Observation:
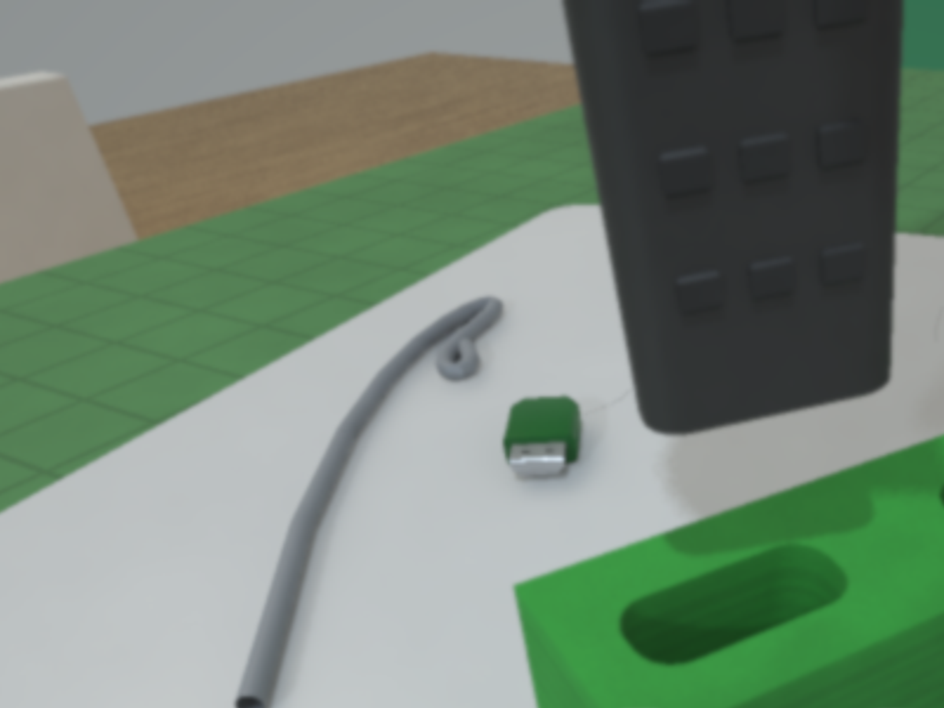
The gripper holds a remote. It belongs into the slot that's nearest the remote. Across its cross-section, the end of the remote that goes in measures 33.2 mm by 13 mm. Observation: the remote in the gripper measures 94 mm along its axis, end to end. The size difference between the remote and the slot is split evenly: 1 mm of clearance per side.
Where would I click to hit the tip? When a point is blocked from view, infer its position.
x=764, y=391
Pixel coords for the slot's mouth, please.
x=736, y=600
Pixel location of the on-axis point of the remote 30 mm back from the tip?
x=745, y=128
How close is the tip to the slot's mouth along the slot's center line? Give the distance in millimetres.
26.8 mm
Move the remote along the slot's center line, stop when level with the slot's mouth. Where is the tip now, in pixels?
x=755, y=555
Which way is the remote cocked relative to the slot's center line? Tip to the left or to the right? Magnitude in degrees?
Right, 7°
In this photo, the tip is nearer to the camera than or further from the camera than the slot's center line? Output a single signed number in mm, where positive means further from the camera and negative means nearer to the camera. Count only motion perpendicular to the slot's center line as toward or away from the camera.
+10.5
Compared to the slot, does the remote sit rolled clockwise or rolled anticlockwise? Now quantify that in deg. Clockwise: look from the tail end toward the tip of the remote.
Clockwise, 17°
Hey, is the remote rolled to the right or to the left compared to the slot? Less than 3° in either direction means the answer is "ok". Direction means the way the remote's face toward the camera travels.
Left
